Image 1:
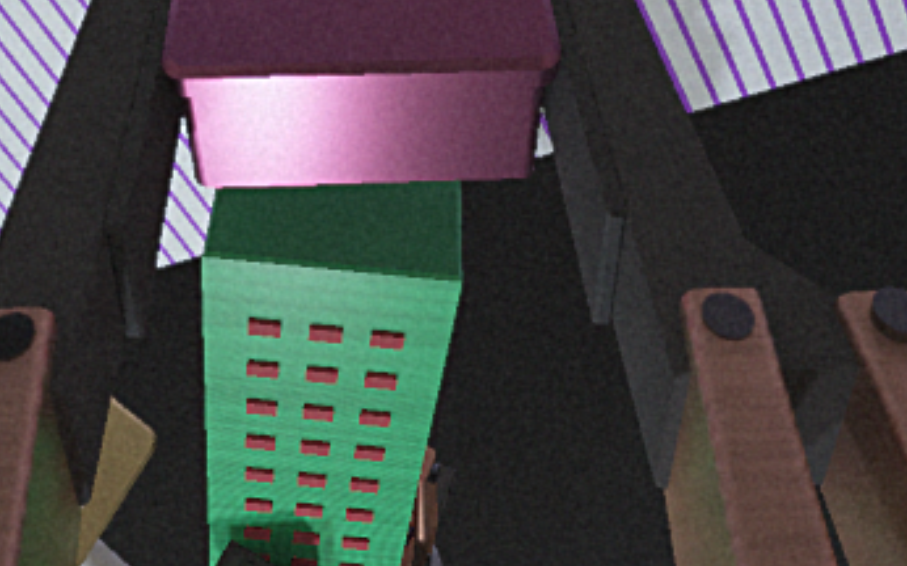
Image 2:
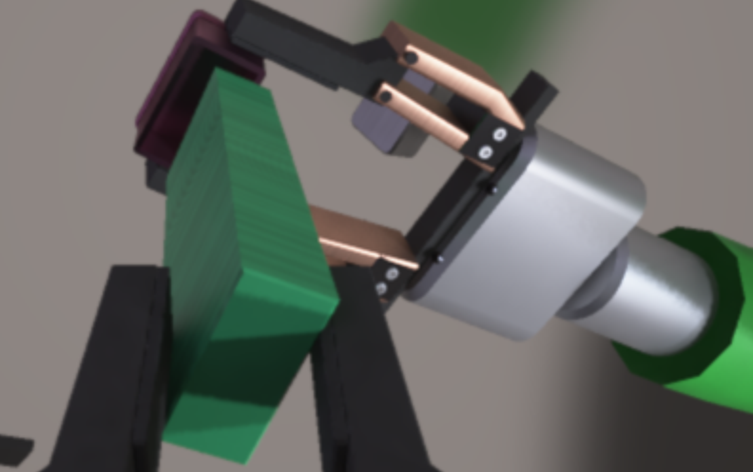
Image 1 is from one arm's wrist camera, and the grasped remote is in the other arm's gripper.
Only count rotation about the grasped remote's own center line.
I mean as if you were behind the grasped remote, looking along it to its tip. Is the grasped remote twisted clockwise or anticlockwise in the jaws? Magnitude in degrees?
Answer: 23.8 degrees clockwise
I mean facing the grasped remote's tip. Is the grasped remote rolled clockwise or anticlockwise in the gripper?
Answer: Anticlockwise
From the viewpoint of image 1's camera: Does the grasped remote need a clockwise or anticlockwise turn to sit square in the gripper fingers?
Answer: Clockwise
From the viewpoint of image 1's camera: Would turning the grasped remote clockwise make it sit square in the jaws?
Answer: Yes
